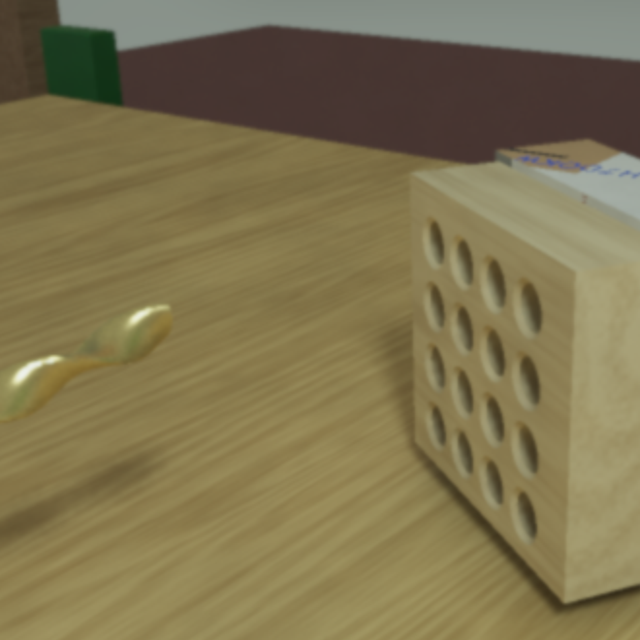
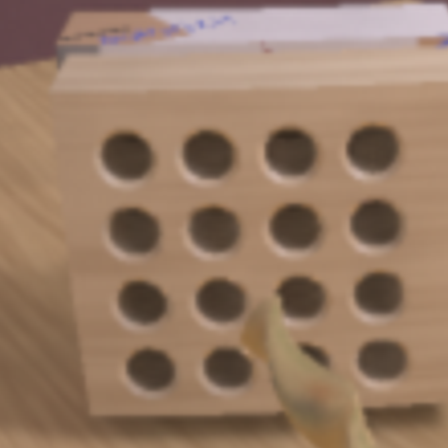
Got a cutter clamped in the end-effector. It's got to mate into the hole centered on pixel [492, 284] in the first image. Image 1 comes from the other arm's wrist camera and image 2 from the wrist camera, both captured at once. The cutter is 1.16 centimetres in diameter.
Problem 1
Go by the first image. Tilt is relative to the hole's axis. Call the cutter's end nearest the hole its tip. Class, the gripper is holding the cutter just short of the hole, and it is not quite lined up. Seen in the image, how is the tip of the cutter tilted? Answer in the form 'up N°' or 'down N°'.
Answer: up 16°
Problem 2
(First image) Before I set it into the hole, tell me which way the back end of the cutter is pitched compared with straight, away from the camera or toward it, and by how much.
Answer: Toward the camera by 18°
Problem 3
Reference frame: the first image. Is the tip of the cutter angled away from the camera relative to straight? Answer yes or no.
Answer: yes
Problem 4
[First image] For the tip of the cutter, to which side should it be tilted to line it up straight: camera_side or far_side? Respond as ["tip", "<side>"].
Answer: ["tip", "camera_side"]
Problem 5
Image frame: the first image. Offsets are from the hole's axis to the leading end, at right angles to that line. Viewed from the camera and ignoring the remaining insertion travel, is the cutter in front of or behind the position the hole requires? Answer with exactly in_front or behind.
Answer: behind
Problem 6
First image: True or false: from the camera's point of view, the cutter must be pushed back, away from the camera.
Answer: False
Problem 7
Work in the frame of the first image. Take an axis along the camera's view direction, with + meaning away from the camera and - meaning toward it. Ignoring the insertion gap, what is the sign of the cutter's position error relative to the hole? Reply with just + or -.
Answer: +
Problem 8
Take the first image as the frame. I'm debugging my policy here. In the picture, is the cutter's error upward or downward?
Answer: Upward
